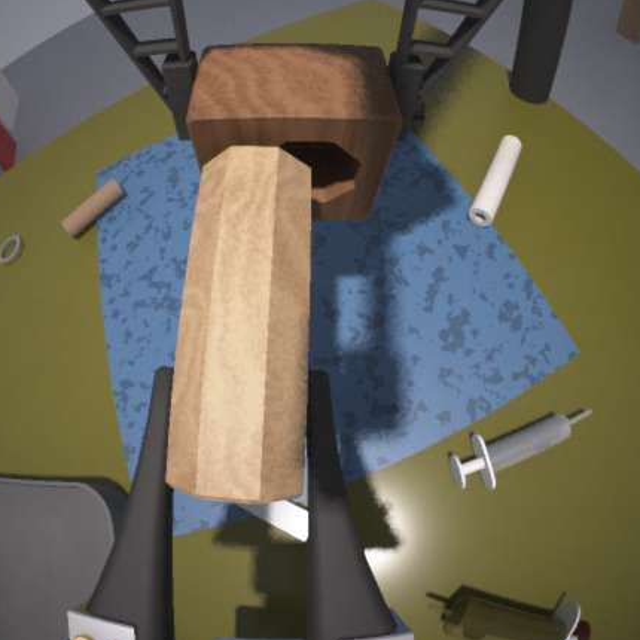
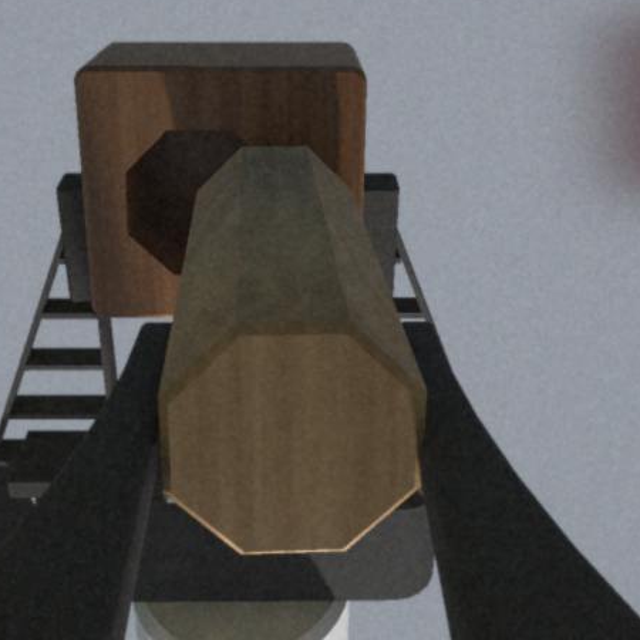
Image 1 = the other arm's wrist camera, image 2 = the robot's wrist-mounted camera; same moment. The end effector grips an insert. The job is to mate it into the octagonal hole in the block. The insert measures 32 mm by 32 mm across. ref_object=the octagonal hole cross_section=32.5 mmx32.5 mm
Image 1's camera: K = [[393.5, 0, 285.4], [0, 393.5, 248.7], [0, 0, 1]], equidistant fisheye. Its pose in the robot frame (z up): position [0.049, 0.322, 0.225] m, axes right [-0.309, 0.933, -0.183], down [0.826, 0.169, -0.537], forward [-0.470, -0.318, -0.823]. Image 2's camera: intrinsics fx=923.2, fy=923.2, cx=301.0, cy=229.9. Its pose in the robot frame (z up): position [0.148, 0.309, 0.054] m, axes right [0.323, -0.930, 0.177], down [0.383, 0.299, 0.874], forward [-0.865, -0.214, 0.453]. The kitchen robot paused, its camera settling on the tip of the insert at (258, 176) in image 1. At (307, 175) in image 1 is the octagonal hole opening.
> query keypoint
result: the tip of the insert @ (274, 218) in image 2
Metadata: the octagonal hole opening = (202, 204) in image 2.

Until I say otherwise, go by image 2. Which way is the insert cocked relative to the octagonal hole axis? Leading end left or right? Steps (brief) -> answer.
Leading end at (274, 218)
50 mm back along its center line: (282, 314)
If it were straight, that would be at (270, 321)
The difference has a component of 10.8 px right
At about 6.22 px/mm, that's 10.8 / 6.22 = 1.7 mm
Its back end leans asin(1.7 / 50) = 2° that way, so its leading end points left
Answer: Left

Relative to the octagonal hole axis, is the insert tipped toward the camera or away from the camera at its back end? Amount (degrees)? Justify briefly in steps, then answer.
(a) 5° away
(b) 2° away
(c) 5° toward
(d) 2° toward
Leading end at (274, 218)
50 mm back along its center line: (282, 314)
If it were straight, that would be at (270, 321)
The difference has a component of 8.0 px toward the camera
At about 5.67 px/mm, that's 8.0 / 5.67 = 1.4 mm
Its back end leans asin(1.4 / 50) = 2° that way, so its leading end points away from the camera
Answer: d
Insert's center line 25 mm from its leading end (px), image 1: (251, 250)
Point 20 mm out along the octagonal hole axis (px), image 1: (309, 230)
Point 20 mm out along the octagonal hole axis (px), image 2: (193, 237)
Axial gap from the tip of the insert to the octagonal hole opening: 2.3 mm
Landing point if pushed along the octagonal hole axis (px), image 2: (274, 215)
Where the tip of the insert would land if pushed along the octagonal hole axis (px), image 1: (258, 170)

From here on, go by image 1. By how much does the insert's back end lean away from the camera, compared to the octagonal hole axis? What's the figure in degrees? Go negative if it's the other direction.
1
